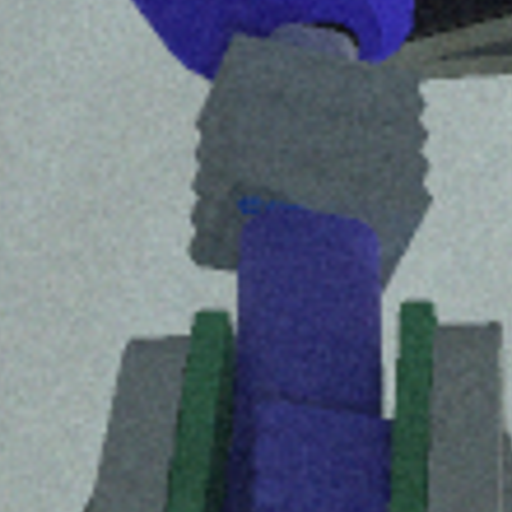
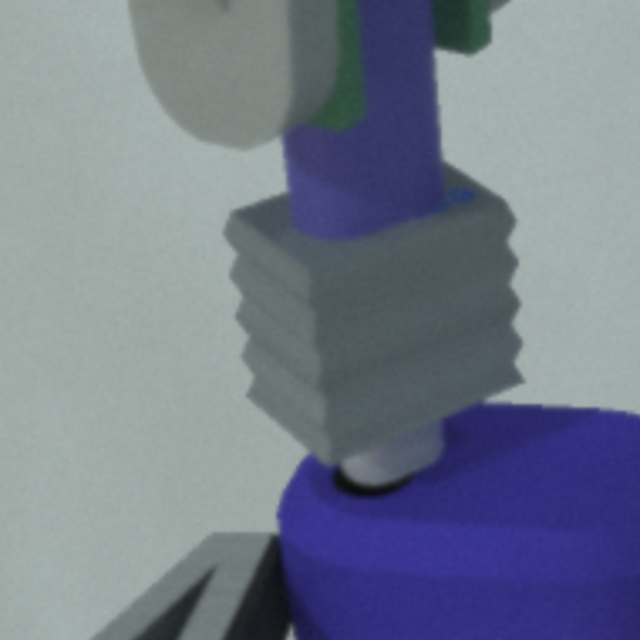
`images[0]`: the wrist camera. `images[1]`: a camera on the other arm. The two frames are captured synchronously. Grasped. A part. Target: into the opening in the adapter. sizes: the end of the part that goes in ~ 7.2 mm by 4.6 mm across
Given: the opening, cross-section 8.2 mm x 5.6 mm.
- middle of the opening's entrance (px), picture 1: [309, 48]
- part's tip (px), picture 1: [310, 46]
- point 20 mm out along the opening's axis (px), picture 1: [293, 258]
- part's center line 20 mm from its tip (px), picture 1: [309, 248]
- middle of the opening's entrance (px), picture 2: [377, 466]
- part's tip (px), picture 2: [393, 458]
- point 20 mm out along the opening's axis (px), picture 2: [348, 197]
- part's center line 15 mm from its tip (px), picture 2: [374, 266]
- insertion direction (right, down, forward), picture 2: [0.01, 0.85, 0.52]
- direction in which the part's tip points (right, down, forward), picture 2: [-0.01, 0.81, 0.58]
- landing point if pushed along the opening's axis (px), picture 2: [395, 473]
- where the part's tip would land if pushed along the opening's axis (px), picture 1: [311, 34]
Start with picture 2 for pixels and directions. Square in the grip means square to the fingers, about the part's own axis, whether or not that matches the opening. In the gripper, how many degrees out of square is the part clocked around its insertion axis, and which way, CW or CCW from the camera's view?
24° CW
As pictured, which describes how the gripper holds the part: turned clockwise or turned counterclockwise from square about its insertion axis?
It's held turned clockwise from square.
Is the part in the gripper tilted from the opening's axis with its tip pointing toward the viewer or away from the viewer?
away
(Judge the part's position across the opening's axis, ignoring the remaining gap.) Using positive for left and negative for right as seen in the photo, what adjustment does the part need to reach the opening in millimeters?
+1.1 mm
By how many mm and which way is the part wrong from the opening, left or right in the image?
1.1 mm right
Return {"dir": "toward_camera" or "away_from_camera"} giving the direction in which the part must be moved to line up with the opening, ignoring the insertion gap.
{"dir": "away_from_camera"}
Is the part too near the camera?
Yes
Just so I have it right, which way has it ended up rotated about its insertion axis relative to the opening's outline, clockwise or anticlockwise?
Clockwise
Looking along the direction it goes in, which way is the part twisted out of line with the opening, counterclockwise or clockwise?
It's twisted 43° clockwise out of line.
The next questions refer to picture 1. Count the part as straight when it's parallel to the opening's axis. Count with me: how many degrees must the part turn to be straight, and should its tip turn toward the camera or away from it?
4 degrees, toward the camera.
